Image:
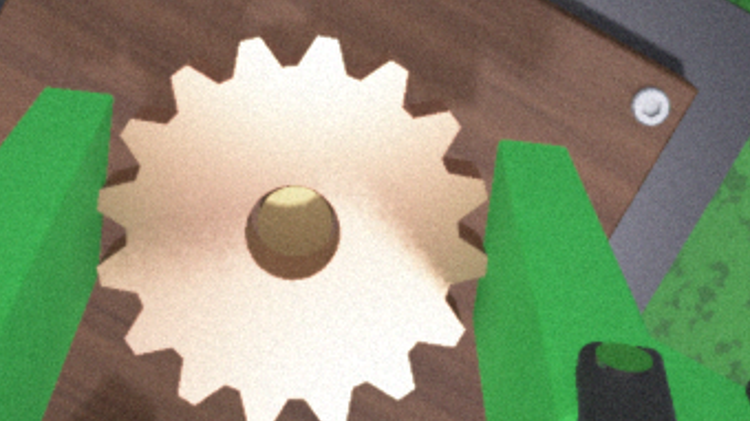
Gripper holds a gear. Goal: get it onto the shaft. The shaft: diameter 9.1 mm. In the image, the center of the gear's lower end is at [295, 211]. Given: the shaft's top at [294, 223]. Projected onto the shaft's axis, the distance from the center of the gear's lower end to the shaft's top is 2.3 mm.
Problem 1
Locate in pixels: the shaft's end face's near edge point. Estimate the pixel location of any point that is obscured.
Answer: [299, 186]

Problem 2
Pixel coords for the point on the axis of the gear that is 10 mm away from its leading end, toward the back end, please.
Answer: [293, 229]

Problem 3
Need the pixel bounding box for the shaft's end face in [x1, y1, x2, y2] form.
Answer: [257, 186, 332, 259]

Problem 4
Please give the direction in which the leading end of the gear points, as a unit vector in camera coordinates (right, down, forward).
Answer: [-0.02, -0.01, 1.00]

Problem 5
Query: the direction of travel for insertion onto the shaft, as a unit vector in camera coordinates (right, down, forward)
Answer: [-0.01, -0.10, 0.99]

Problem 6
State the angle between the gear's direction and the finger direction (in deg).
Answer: 12

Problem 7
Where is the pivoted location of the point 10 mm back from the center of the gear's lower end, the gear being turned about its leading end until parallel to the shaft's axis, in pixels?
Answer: [292, 237]

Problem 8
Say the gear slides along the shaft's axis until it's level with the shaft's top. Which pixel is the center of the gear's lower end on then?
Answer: [296, 205]

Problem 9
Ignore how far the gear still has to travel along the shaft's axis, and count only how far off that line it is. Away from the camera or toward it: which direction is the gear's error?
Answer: Toward the camera.

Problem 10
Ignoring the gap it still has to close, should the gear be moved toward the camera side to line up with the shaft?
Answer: No

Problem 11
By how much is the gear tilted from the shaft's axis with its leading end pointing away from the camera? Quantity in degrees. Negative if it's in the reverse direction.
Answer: 5

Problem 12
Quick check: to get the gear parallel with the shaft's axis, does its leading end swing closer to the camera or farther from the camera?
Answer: Closer
